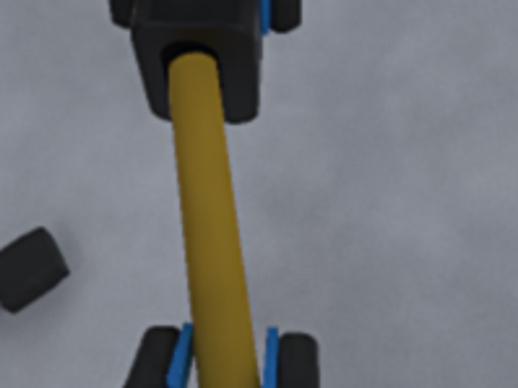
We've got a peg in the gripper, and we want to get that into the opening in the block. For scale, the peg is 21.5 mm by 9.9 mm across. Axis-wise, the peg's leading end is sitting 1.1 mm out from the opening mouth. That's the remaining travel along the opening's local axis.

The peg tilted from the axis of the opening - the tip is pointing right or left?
Left

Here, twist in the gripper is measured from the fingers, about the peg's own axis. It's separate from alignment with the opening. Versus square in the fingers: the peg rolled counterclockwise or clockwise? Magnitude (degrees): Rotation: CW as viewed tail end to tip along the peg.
Clockwise, 7°

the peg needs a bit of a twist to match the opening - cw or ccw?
ccw

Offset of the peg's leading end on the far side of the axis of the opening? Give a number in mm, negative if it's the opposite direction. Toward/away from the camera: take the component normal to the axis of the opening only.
0.8

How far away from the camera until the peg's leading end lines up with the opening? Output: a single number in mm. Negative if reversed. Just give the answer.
-0.8

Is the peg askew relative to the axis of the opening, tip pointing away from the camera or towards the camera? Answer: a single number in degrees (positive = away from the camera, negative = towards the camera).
2

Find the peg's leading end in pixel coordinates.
[191, 78]

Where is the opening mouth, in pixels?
[192, 72]

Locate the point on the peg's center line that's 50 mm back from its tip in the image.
[217, 300]

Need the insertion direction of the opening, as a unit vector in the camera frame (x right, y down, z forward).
[0.06, -0.85, 0.53]

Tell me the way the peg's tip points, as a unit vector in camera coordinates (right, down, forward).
[-0.13, -0.83, 0.55]

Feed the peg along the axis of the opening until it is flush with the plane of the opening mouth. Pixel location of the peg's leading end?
[192, 74]

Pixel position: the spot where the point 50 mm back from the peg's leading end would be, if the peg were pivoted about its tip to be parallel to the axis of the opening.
[166, 303]

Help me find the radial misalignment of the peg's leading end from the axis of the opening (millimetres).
0.8 mm
